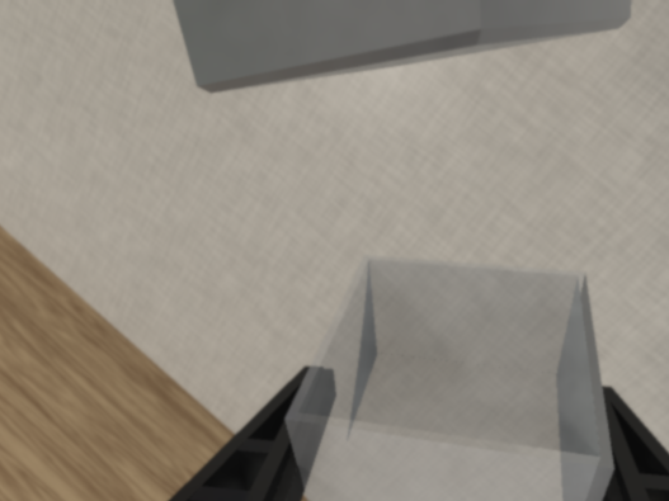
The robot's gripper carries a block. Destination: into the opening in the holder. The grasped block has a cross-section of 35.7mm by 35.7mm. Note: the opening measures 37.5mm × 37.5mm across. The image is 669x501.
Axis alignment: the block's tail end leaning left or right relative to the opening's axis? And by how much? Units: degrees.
6° left

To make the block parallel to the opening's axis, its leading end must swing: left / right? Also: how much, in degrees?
6° left

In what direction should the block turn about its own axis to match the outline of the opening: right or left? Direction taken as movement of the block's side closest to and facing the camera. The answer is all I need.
Right

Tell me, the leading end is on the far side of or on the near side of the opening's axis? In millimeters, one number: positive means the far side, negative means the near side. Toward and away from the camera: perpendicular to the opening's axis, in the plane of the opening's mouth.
4.7

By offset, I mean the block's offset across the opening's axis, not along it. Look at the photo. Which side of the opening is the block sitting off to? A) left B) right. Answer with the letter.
A

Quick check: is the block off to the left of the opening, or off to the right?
It's off to the left.

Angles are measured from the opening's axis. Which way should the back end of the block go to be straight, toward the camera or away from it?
Toward the camera, by 13°.
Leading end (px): (419, 60)
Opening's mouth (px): (457, 334)
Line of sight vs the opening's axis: 49°
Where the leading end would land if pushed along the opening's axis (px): (422, 314)
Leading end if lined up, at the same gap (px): (468, 68)
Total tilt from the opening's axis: 14°
